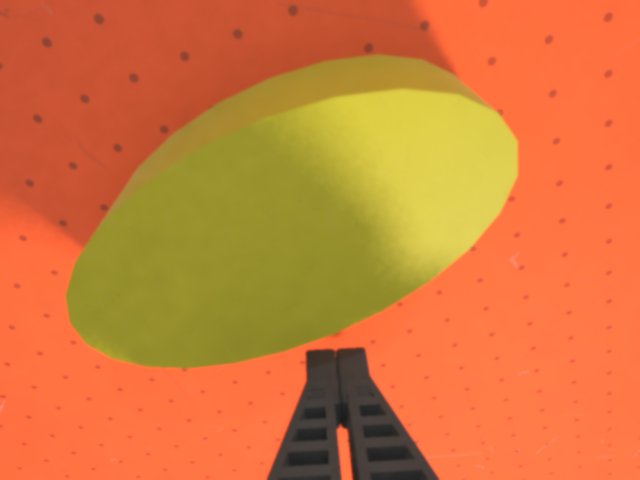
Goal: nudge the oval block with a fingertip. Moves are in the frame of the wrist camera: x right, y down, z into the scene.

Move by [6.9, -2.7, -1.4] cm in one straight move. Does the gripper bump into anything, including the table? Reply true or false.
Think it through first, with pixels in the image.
Path of the gripper's tip: [335, 361] to [577, 279]
Height above the table: 0.9 cm to 0.9 cm
Nothing is in the way.
Answer: false
